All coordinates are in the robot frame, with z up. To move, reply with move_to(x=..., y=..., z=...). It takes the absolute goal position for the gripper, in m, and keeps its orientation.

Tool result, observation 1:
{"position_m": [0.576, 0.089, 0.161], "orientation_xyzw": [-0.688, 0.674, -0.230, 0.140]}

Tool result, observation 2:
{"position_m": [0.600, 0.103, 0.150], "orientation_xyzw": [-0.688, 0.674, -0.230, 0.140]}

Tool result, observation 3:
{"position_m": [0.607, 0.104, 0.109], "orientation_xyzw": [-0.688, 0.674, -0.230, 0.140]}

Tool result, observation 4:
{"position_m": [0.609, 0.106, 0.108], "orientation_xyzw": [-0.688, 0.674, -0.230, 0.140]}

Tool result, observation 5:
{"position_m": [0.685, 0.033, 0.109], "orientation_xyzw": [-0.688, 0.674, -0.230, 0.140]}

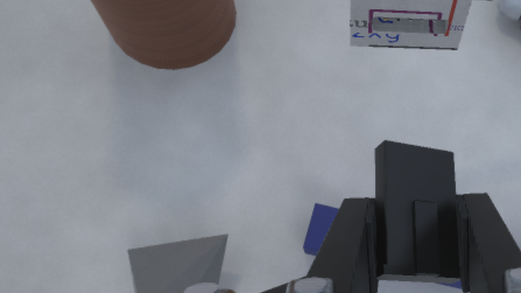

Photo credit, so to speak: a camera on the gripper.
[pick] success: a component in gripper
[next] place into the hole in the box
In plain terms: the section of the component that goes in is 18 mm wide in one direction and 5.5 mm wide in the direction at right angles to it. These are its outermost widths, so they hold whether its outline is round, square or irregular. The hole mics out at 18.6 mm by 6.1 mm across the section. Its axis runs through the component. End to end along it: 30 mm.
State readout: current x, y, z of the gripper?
[0.685, 0.033, 0.109]
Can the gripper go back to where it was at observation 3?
move_to(x=0.607, y=0.104, z=0.109)
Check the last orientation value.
[-0.688, 0.674, -0.230, 0.140]
